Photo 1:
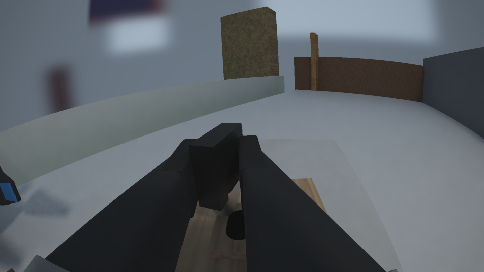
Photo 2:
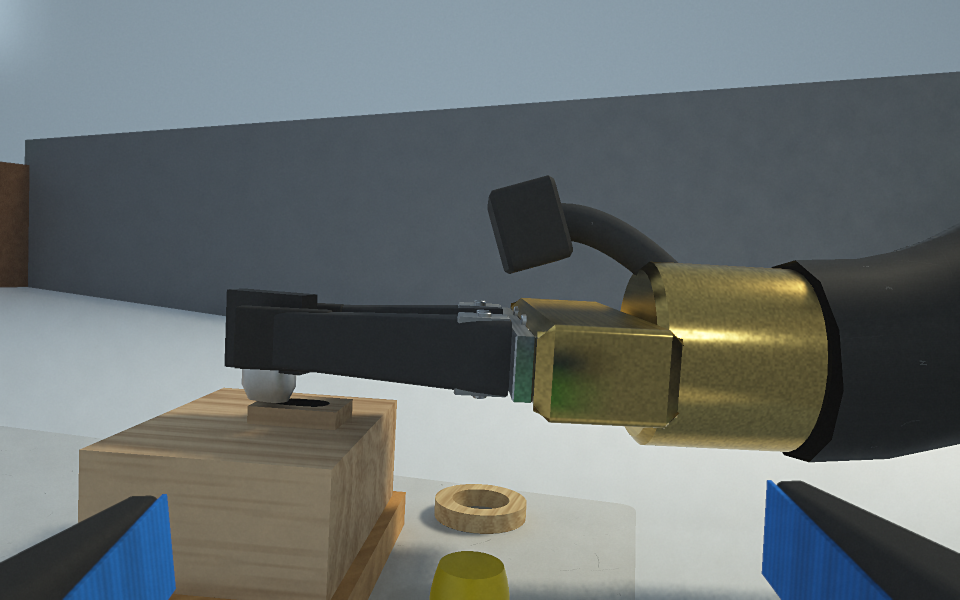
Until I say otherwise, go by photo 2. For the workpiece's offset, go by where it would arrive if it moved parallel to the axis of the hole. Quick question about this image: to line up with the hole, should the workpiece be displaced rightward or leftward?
It should be displaced rightward.
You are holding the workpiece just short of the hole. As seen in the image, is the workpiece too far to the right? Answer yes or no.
No
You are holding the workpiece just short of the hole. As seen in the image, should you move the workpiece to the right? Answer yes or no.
Yes
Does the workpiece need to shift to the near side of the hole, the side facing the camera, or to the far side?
far
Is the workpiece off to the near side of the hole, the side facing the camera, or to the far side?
near
